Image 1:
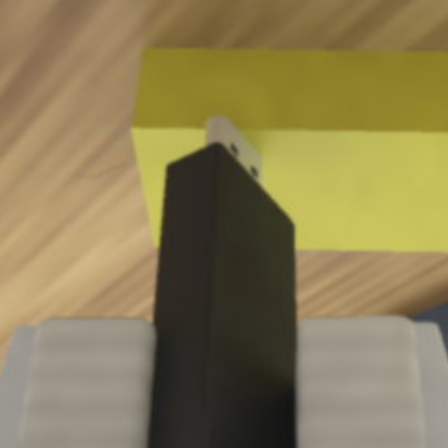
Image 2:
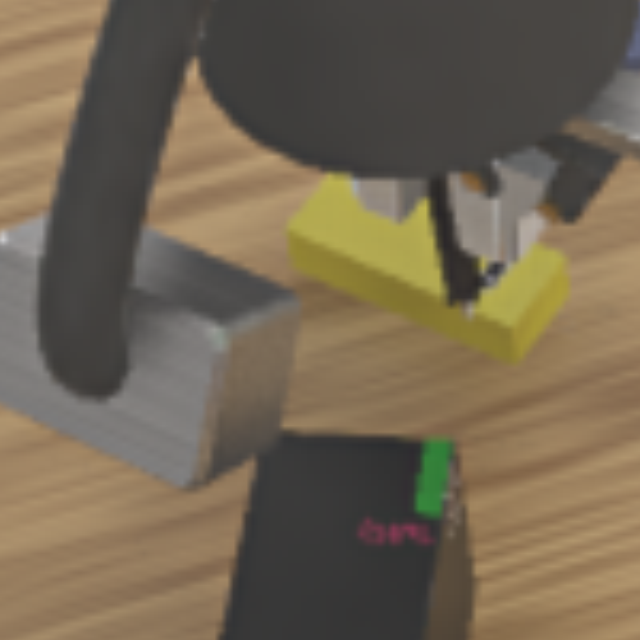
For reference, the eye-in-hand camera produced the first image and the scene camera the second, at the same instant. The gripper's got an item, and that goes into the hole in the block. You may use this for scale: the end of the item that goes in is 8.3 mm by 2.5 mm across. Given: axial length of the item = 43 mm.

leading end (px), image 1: (234, 141)
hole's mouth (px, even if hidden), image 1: (234, 194)
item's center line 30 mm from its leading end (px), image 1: (227, 399)
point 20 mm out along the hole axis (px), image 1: (224, 351)
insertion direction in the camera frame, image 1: [0.02, -0.86, 0.51]
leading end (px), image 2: (468, 300)
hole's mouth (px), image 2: (494, 271)
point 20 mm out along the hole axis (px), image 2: (486, 201)
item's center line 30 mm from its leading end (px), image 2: (449, 196)
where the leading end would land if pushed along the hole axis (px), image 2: (468, 301)
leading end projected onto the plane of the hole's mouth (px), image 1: (234, 140)
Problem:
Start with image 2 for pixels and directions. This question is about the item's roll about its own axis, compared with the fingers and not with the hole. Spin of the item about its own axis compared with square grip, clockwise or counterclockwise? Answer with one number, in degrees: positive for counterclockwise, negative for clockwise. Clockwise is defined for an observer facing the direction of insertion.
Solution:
+31
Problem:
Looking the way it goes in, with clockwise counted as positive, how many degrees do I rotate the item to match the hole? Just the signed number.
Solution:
+31
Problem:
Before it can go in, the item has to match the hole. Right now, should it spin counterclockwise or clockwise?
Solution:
clockwise
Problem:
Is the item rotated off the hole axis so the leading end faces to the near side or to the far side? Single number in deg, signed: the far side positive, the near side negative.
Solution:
+1
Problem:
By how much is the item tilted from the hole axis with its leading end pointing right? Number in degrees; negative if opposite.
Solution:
+2
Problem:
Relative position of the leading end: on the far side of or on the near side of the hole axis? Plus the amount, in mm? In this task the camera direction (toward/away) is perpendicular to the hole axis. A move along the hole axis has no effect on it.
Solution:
near side, 6.5 mm
